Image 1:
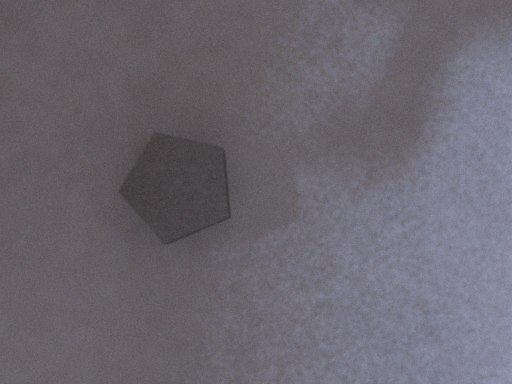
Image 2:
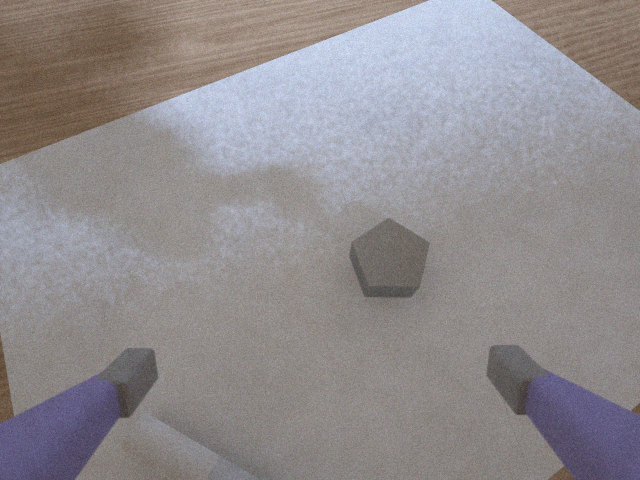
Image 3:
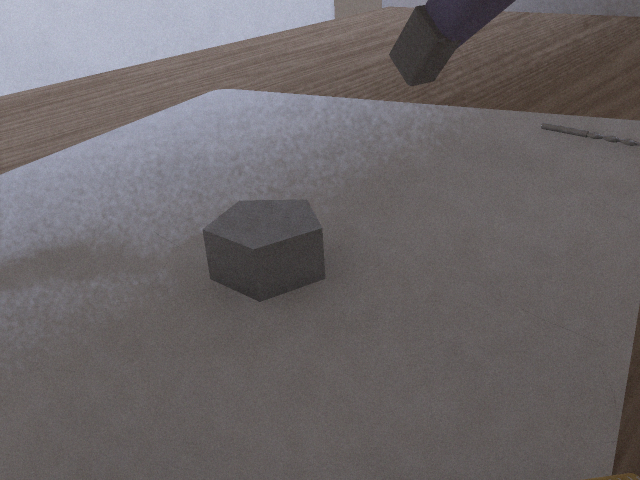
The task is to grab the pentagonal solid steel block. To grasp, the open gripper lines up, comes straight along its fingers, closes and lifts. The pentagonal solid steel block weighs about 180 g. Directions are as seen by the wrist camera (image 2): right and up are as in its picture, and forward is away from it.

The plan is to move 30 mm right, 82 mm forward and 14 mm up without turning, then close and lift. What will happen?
It's held firmly, and lifts cleanly.
